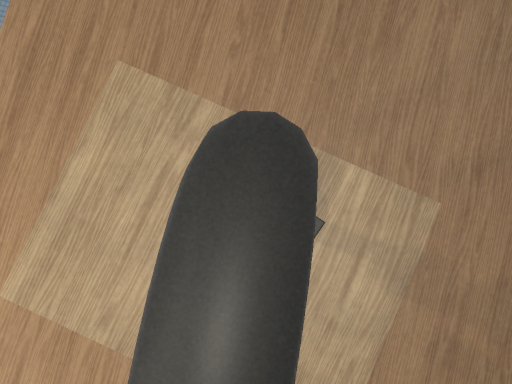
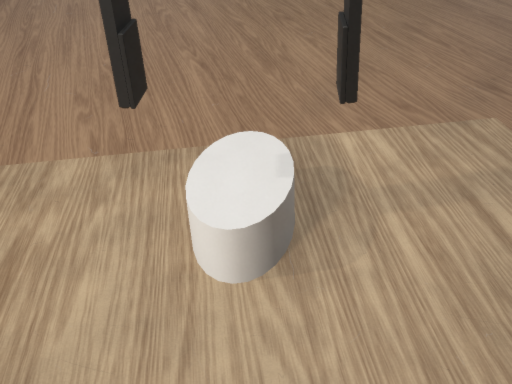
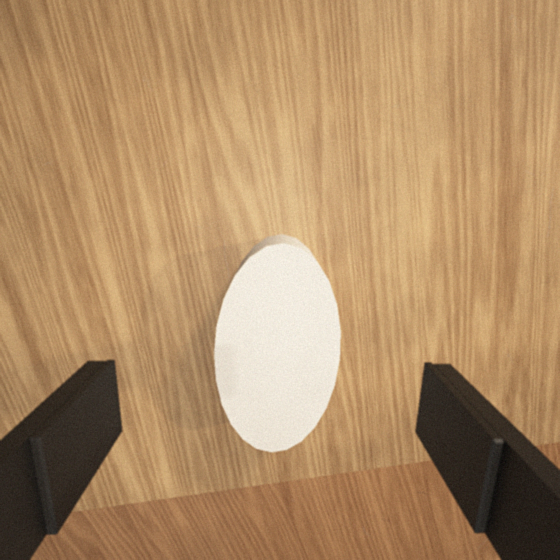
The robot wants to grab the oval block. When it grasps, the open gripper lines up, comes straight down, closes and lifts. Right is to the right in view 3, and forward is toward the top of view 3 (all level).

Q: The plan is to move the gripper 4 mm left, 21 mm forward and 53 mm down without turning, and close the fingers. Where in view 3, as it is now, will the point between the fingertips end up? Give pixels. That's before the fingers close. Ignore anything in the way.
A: (261, 280)

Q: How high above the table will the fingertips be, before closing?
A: 21 mm

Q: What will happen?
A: It's held firmly, and lifts cleanly.
